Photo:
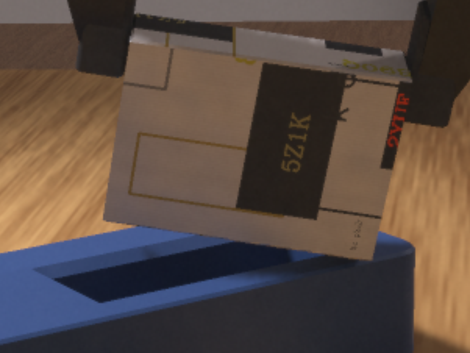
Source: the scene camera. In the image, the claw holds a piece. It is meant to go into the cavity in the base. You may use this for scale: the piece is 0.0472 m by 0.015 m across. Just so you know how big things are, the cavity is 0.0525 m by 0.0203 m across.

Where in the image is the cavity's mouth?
[201, 256]
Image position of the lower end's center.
[235, 224]
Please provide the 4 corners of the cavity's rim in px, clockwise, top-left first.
[46, 269], [287, 220], [354, 244], [104, 298]
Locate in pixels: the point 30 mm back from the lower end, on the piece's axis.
[266, 66]
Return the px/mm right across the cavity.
5.6
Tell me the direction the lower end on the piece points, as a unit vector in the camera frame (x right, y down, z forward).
[-0.11, 0.89, 0.45]
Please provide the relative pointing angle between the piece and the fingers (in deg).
0 degrees
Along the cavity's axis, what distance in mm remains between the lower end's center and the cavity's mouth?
6.0 mm
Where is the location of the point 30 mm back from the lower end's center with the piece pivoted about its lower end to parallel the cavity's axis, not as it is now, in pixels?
[234, 58]
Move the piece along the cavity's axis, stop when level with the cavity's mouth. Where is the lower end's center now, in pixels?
[236, 256]
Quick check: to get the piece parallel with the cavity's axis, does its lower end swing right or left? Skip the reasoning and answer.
Right
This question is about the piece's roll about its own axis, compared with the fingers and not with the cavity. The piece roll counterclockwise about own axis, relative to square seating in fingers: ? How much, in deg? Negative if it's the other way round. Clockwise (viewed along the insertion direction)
1
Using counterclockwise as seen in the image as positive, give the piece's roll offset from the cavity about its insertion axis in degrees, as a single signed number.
-34
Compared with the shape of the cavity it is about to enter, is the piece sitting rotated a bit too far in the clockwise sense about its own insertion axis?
Yes
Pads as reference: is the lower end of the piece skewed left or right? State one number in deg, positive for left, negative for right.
0
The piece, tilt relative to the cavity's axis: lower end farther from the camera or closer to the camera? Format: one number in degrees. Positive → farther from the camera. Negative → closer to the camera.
8
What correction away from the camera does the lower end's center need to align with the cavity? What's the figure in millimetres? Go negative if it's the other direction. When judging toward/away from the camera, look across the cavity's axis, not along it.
0.1
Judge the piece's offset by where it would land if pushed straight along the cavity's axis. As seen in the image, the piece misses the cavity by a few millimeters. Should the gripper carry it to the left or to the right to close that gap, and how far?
To the left, 6.3 mm
